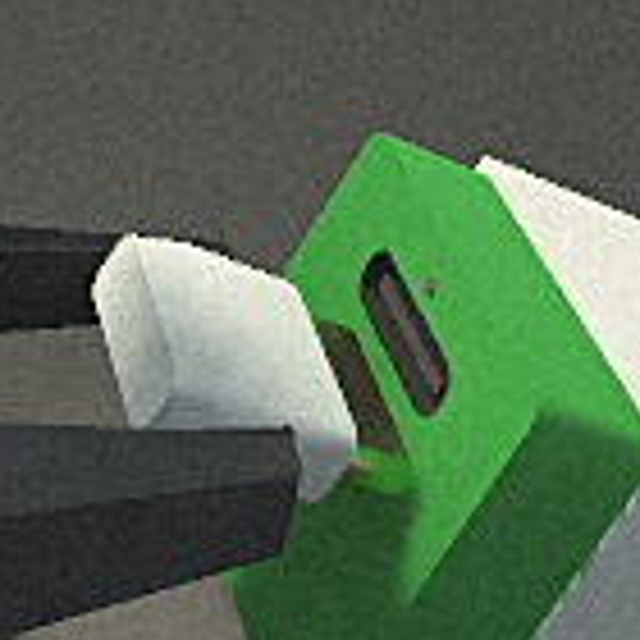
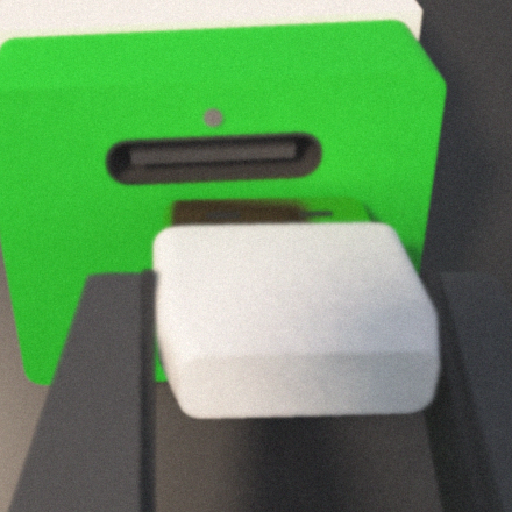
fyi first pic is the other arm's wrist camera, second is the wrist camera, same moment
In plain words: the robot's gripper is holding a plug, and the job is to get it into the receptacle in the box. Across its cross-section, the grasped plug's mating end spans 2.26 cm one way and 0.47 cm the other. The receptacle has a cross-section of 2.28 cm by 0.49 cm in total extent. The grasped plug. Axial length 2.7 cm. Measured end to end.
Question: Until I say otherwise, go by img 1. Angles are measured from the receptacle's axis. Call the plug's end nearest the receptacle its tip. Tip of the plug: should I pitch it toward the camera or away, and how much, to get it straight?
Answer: Toward, 3°

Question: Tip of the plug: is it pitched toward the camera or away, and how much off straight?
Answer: Away, 3°

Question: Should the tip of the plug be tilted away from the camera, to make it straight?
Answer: No

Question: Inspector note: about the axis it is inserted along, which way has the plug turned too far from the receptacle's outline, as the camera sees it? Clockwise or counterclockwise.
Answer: clockwise

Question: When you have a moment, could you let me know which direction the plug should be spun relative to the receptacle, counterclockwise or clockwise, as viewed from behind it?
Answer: Counterclockwise

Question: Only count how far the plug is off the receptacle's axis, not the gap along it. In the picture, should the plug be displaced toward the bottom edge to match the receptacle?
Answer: No

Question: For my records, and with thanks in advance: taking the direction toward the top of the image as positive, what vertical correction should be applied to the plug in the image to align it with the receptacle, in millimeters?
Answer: +8 mm

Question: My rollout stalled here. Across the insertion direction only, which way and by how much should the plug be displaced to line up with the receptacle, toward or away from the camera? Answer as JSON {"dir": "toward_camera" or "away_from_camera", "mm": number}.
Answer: {"dir": "away_from_camera", "mm": 2}
